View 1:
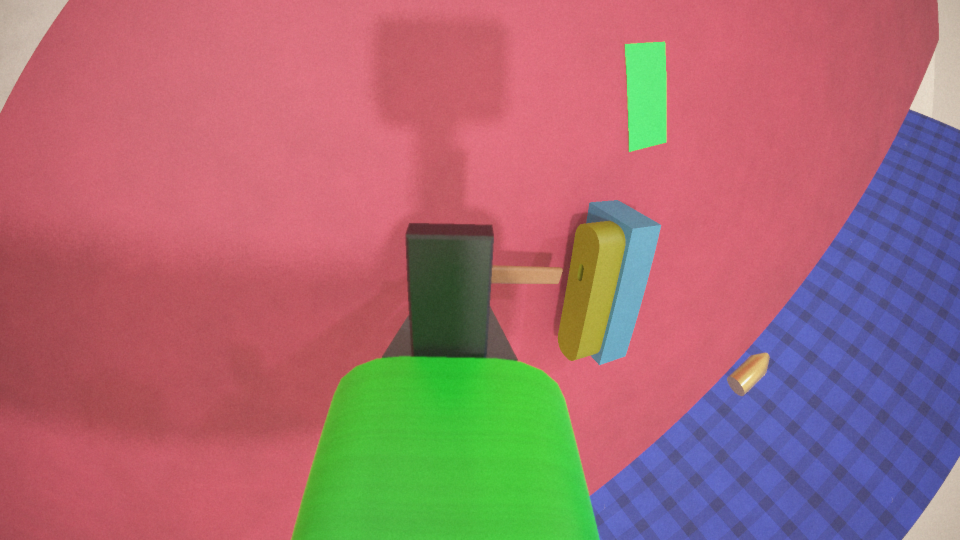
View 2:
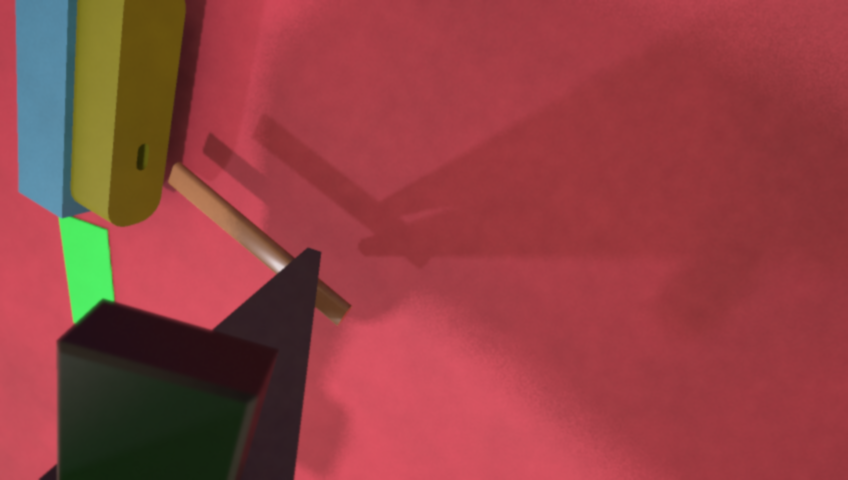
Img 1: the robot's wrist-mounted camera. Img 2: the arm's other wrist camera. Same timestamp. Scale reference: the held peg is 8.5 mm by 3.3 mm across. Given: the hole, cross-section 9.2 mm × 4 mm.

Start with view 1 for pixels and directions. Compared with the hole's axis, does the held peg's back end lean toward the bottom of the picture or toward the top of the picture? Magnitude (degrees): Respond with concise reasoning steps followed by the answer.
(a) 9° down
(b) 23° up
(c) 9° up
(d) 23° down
Tip at [558, 275]
30 mm back along its center line: [504, 274]
If it were straight, that would be at [501, 286]
The difference has a component of 10.9 px toward the top of the picture
At about 2.28 px/mm, that's 10.9 / 2.28 = 4.8 mm
Its back end leans asin(4.8 / 30) = 9° that way, so its tip points toward the bottom of the picture
=> c
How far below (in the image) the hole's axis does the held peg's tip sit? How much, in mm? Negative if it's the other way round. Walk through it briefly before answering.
Tip at [558, 275], hole at [580, 272]
Gap along the axis ≈ 12.1 mm
Pushed straight in, it lands at [579, 271]
Its miss has a component of 1.0 px toward the top of the picture
Scale that way ≈ 2.06 px/mm
Offset = 1.0 / 2.06 = 0.5 mm
=> -0.5
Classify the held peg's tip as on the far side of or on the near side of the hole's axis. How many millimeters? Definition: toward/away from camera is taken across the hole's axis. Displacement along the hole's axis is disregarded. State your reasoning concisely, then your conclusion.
View 1: tip at [558, 275], hole at [580, 272]
View 2: tip at [175, 173], hole at [142, 157]
Let g be the gap along the axis, d the offset away from view 1's camera, and s the offset downward in view 1
s ≈ -0.5 mm
In view 1 it looks 10.5 mm out along the axis: 0.83 g + 0.56 d = 10.5
In view 2 it looks -0.6 mm across the axis (down is positive): -0.93 d - 0.37 s = -0.6
Solving: g = 12.1 mm, d = 0.8 mm
=> 0.8 mm to the far side
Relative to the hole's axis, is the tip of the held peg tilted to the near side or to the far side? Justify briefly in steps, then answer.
Tip at [558, 275]
30 mm back along its center line: [504, 274]
If it were straight, that would be at [501, 286]
The difference has a component of 3.4 px to the near side
At about 0.91 px/mm, that's 3.4 / 0.91 = 3.7 mm
Its back end leans asin(3.7 / 30) = 7° that way, so its tip points to the far side
=> Far side
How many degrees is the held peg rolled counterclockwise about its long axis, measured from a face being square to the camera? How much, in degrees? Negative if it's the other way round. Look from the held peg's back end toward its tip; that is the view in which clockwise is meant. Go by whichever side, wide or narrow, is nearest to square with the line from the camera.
-26
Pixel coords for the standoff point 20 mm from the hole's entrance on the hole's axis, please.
[545, 279]
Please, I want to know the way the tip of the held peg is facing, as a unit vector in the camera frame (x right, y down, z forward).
[0.89, 0.02, 0.46]
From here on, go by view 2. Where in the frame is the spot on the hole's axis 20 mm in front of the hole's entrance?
[192, 185]
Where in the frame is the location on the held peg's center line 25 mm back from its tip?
[234, 222]
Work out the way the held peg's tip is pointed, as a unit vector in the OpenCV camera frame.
[-0.78, -0.62, 0.10]
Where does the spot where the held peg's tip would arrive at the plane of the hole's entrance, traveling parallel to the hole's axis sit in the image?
[145, 156]
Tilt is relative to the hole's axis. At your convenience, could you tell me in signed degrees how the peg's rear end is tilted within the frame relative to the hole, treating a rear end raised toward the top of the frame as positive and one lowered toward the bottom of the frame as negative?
-10°
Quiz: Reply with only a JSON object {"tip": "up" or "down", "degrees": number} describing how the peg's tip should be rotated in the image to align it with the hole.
{"tip": "down", "degrees": 10}
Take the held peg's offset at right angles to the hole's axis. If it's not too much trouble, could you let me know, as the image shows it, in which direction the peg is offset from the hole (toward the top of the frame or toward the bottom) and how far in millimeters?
Toward the top of the frame, 0.6 mm
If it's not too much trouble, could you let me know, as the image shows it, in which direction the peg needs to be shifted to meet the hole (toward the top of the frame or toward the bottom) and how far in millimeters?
Toward the bottom of the frame, 0.6 mm
